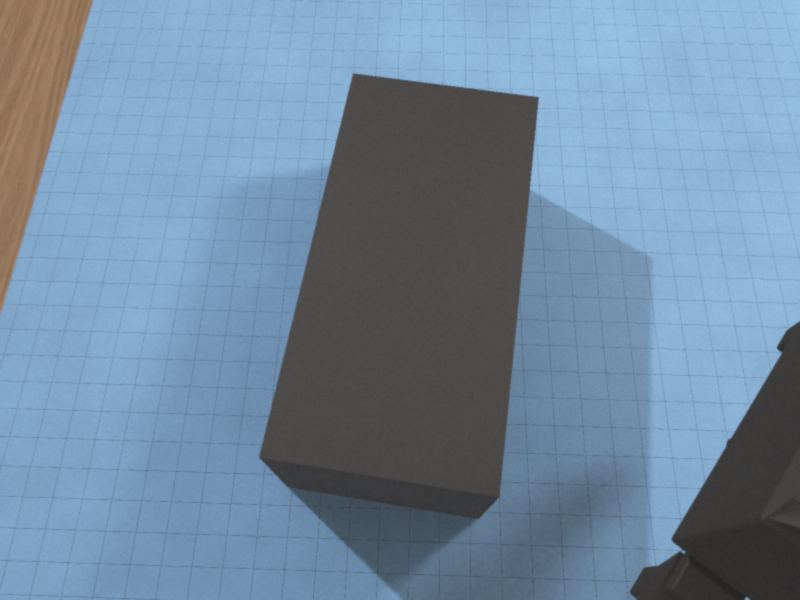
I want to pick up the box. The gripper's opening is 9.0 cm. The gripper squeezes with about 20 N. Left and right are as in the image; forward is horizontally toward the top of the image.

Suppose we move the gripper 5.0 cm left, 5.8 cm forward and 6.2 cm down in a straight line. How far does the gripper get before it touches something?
About 5.7 cm
